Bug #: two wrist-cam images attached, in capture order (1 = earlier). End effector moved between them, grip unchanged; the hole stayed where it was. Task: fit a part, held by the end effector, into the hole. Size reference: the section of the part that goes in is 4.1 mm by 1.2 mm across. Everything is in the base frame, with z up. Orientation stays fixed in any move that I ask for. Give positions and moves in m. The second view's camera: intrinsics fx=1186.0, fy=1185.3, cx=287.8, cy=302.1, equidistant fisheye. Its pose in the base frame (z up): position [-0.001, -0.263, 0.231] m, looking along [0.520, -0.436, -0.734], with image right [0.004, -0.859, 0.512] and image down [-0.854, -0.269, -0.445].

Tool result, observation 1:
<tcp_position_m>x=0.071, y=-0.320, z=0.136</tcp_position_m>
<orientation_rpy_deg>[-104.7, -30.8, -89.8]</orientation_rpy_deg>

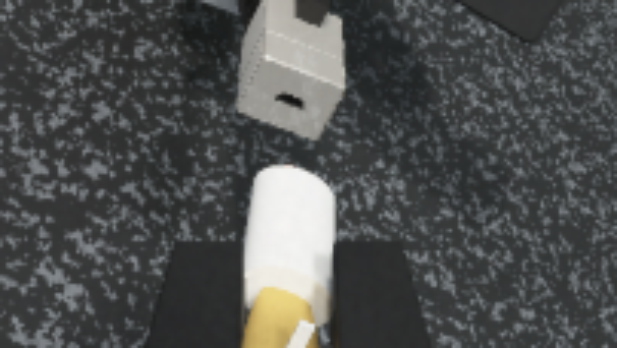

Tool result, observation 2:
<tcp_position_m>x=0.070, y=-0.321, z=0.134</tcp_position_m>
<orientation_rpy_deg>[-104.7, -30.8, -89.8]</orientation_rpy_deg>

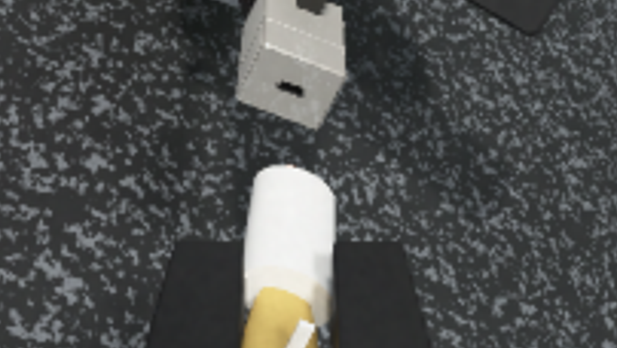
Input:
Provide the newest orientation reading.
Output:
[-104.7, -30.8, -89.8]
